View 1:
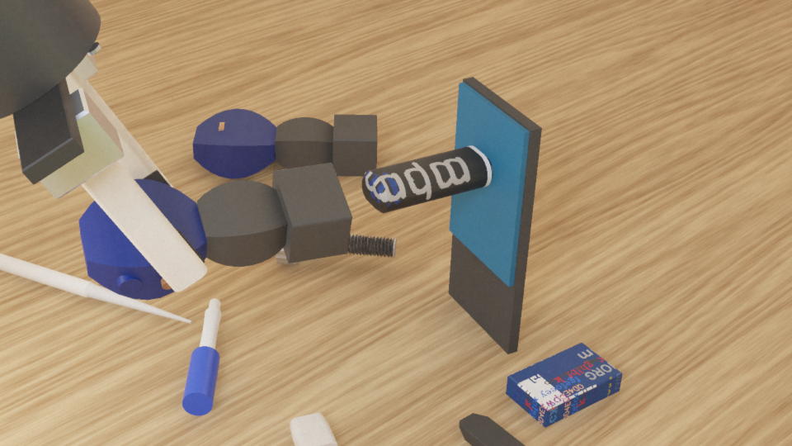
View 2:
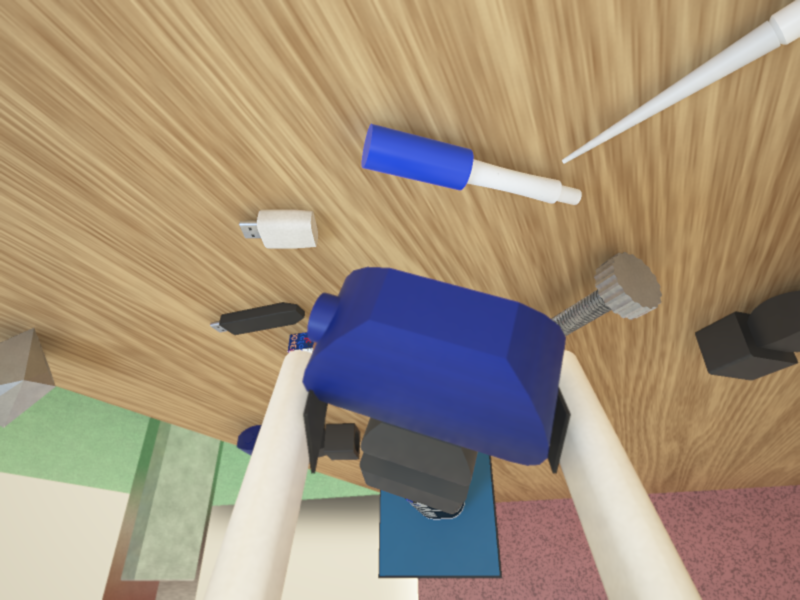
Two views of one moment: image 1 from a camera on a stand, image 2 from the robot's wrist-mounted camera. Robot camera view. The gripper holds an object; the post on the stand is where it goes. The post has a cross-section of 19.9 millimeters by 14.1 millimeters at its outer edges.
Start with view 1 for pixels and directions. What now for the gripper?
Swing the object's rear end 5.4° down in the image and 8.1° towards the camera, pivoting on its leading end. Roll it 17.7° counterclockwise, as seen from its rear end. Shift the object 2.5 mm up in the image and 1.5 mm towards the camera. Then guide it straight on.
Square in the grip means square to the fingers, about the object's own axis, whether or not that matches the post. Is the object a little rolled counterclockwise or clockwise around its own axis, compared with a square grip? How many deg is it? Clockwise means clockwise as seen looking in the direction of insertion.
Clockwise, 17.7°
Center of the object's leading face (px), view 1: (339, 208)
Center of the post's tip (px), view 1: (371, 193)
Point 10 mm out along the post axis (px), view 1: (347, 199)
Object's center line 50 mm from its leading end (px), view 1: (209, 228)
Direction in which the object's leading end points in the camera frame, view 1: [0.94, -0.15, 0.29]
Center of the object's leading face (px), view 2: (419, 461)
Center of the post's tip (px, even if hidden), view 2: (426, 479)
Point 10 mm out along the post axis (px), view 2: (422, 474)
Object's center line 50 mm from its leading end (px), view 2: (427, 412)
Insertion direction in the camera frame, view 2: [0.17, 0.50, 0.85]
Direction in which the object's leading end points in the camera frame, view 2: [0.00, 0.50, 0.86]
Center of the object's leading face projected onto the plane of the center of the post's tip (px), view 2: (425, 470)
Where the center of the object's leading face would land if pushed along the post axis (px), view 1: (371, 200)
